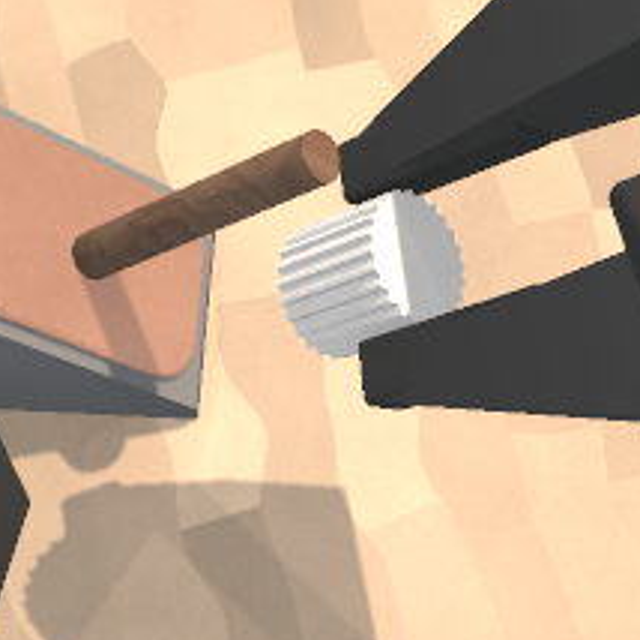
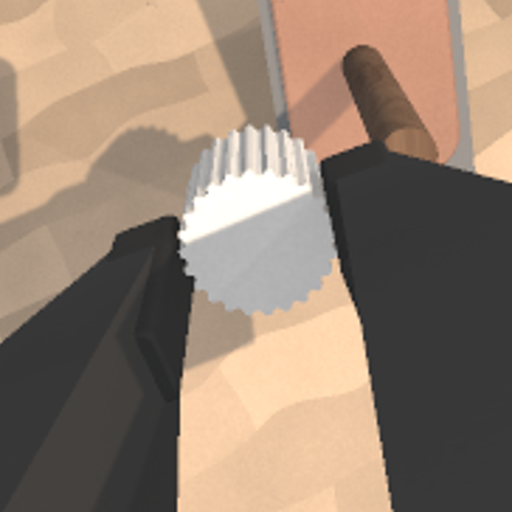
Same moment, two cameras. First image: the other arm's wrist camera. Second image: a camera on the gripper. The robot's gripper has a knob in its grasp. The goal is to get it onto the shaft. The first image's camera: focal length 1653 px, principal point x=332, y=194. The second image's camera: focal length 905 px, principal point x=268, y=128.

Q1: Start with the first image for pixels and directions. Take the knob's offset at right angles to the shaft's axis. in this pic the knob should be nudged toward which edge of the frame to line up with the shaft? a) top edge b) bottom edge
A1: a

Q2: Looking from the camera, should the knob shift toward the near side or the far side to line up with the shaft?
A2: Far side
